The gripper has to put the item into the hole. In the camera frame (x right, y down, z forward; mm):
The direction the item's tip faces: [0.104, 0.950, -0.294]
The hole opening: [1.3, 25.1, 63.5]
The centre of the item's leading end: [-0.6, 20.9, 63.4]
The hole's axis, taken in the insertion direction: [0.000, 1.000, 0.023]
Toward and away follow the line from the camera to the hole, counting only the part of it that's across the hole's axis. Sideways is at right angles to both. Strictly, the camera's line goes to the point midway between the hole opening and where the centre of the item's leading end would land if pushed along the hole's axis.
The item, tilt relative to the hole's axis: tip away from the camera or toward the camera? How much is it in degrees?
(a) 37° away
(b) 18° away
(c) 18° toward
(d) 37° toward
c

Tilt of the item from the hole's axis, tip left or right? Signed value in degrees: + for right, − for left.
6

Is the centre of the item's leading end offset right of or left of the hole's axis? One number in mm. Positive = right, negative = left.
-1.8
